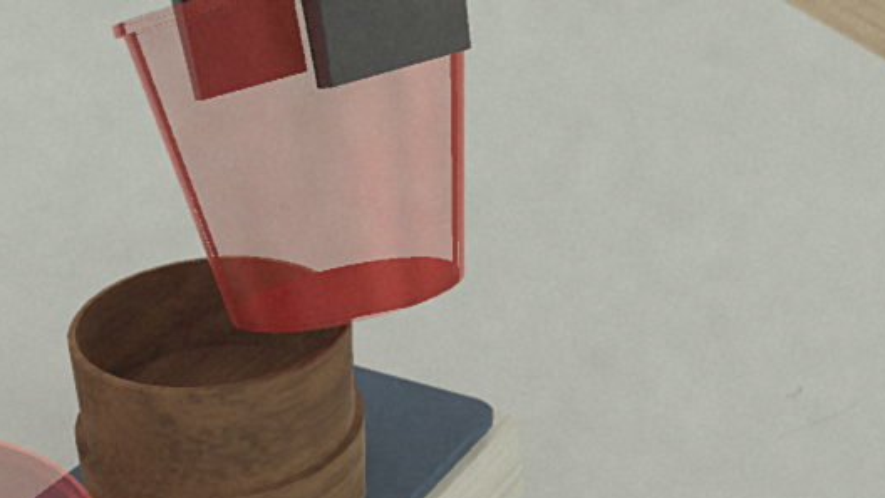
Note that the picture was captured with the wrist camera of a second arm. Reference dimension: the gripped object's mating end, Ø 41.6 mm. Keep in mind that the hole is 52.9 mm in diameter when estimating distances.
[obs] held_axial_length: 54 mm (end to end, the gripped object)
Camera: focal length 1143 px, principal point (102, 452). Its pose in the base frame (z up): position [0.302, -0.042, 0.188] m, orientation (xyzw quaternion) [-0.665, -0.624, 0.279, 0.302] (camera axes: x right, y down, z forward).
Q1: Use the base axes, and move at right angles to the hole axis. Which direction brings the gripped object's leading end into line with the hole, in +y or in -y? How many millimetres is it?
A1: -y, 23.2 mm
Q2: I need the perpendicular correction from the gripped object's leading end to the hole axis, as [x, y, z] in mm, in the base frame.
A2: [-17.2, -23.2, -5.6]
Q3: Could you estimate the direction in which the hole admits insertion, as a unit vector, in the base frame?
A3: [0.14, 0.14, -0.98]
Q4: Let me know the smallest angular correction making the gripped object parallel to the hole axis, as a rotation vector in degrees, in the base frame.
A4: [-6, 15, 1]
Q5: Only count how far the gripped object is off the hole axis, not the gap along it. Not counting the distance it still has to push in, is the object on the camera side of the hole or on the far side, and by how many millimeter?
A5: On the camera side, 13.9 mm.
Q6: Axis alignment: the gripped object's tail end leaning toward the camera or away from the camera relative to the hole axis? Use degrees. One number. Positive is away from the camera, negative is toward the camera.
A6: 14
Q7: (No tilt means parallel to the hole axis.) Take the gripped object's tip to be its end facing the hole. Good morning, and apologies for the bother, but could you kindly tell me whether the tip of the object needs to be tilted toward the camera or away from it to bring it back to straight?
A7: Away
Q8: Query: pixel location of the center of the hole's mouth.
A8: (207, 316)
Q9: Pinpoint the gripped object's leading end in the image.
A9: (345, 294)
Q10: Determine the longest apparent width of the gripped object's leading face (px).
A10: 237 px
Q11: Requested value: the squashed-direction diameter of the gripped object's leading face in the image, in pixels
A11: 53 px
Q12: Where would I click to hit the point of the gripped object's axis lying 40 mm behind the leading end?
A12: (302, 67)
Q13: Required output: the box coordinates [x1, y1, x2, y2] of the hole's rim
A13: [75, 258, 342, 386]
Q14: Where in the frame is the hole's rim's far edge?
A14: (209, 259)
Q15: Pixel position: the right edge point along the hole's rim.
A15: (342, 305)
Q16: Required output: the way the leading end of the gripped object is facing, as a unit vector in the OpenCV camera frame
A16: [0.25, 0.92, 0.31]
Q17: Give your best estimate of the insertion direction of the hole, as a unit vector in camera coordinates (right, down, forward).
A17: [0.14, 0.82, 0.56]
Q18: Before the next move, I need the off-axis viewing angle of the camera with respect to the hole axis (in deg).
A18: 62 degrees
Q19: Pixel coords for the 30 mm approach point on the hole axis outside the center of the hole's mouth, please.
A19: (192, 172)
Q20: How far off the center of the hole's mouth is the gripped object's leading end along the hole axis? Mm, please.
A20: 9.6 mm
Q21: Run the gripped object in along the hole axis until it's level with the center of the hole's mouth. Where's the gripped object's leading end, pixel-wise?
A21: (346, 341)
